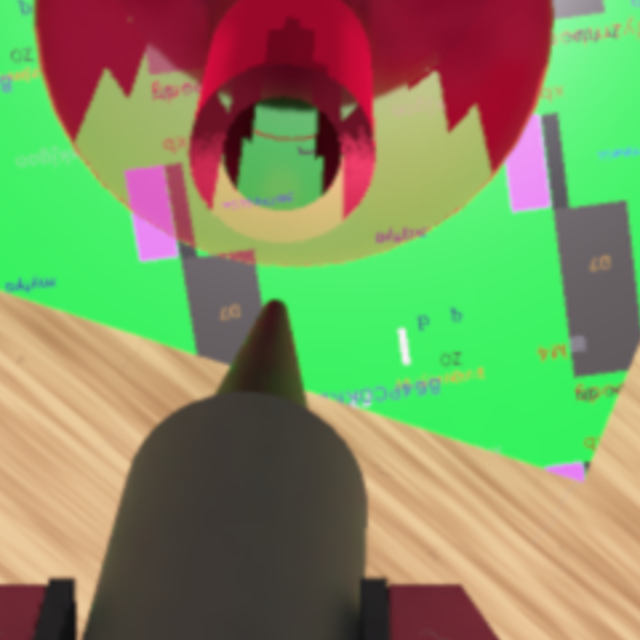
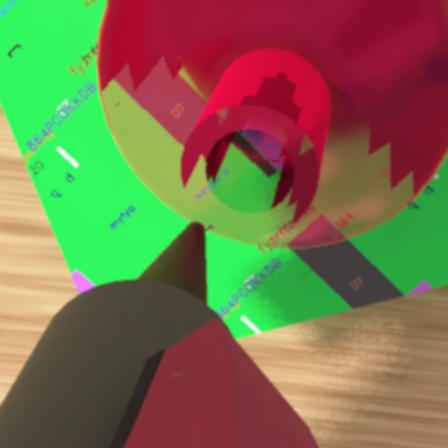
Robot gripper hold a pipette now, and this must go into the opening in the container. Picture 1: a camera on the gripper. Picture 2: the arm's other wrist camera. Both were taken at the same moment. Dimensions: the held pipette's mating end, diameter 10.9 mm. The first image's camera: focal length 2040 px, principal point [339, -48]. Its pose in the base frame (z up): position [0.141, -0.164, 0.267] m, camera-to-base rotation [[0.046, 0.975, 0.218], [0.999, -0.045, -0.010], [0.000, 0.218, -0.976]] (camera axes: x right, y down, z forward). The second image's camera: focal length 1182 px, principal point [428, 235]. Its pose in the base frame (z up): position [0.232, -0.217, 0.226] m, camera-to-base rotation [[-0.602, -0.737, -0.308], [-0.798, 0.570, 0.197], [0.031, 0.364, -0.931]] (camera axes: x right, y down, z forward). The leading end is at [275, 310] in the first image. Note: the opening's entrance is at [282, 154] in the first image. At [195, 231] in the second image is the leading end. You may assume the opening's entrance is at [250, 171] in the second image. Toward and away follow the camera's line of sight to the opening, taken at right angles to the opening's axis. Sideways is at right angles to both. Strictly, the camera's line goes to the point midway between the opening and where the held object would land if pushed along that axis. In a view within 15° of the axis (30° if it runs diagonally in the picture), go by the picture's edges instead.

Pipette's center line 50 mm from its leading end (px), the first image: [225, 634]
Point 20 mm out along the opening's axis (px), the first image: [275, 225]
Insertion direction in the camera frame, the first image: [0.00, -0.22, 0.98]
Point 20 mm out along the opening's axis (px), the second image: [231, 225]
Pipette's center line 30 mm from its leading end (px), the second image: [149, 352]
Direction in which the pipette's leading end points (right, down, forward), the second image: [-0.05, -0.35, 0.94]
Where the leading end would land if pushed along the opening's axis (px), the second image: [230, 149]
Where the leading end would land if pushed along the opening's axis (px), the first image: [284, 192]

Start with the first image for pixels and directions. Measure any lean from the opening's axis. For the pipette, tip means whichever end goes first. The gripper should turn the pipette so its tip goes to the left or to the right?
So the tip goes to the left.

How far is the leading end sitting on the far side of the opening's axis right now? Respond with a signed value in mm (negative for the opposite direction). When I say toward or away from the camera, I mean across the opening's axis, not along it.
4.0

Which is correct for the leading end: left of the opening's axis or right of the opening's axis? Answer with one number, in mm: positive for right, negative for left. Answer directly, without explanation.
0.6
